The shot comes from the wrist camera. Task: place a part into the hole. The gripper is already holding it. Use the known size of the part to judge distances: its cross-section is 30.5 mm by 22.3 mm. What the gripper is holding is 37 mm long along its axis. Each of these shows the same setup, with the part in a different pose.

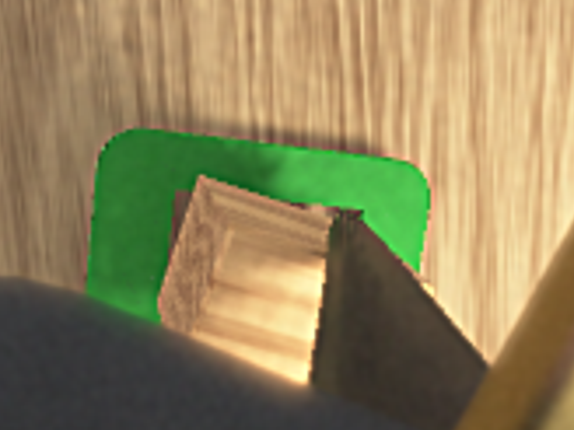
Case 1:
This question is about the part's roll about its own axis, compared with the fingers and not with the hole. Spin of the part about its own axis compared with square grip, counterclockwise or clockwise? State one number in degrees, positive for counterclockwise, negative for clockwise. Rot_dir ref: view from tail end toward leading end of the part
3
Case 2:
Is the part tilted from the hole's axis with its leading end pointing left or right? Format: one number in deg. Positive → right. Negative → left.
2
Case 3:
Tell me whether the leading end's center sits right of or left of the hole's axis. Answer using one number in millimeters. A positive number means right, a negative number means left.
-1.2
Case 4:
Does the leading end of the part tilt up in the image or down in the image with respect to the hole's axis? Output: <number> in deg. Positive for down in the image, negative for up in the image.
-2
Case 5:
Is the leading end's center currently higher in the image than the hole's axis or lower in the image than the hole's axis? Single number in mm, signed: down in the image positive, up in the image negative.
-2.6
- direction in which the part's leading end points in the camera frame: [-0.21, -0.32, 0.92]

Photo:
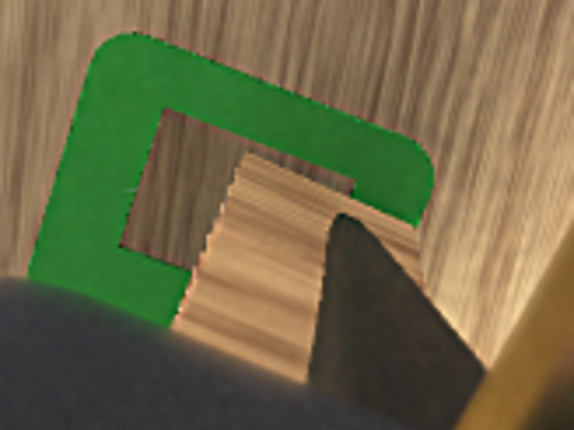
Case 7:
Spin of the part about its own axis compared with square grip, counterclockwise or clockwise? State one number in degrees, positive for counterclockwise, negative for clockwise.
0
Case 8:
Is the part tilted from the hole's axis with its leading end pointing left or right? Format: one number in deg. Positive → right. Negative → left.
2
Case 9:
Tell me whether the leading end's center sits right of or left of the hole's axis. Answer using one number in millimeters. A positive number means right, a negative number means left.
11.9
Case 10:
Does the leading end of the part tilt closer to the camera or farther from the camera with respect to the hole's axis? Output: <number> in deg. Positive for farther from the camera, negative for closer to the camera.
-2
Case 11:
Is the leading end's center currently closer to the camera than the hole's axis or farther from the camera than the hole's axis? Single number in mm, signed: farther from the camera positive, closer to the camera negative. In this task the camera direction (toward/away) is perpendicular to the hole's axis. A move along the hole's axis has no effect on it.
3.8
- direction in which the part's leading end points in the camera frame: [0.04, -0.41, 0.91]

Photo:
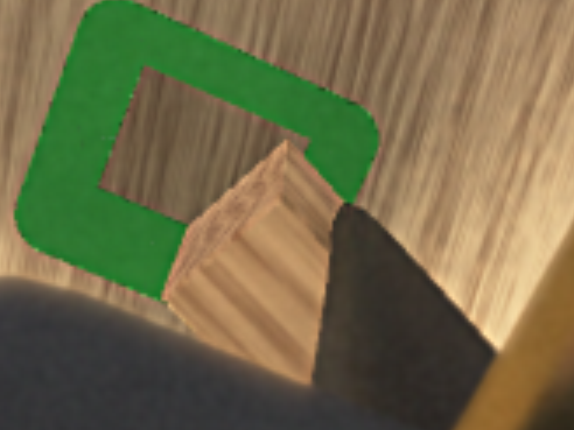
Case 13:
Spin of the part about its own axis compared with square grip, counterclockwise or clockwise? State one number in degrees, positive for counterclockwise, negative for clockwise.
-24
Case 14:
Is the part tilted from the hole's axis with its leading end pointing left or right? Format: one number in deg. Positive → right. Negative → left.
0
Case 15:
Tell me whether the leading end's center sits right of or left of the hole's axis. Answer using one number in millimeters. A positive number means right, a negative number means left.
18.3
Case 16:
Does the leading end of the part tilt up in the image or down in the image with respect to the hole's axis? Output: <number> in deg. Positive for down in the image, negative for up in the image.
0
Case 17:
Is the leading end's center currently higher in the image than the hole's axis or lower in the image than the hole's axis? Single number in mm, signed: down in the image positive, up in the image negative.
8.4
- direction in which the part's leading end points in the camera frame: [0.00, -0.38, 0.92]

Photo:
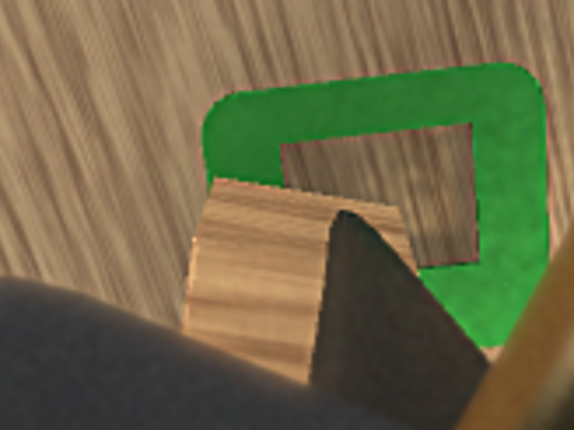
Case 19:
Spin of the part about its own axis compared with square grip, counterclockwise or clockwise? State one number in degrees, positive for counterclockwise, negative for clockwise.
15
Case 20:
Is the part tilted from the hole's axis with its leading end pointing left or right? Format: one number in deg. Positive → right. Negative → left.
0
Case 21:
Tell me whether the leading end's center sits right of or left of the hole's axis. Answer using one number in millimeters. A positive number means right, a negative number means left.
-14.9
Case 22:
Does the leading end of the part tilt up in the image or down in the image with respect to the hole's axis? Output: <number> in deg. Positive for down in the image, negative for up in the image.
-1
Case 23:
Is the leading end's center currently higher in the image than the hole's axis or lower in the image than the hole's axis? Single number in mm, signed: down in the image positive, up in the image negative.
6.0
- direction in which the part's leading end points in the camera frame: [0.00, -0.38, 0.92]

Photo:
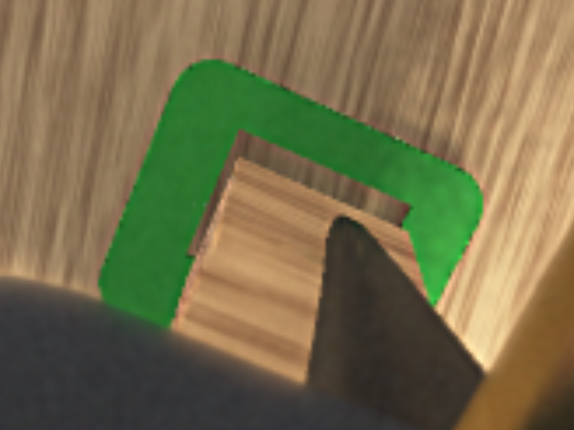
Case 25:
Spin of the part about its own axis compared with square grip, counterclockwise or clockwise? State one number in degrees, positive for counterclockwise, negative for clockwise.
0
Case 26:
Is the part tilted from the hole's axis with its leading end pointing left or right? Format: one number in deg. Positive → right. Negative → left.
0
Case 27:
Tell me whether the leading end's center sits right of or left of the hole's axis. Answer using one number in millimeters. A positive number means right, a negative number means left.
0.0
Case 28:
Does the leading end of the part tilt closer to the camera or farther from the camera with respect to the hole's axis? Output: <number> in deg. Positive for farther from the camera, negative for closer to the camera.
0
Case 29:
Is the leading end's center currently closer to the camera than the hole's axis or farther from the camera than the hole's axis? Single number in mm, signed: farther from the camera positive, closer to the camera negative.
0.0
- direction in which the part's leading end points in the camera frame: [0.00, -0.38, 0.92]
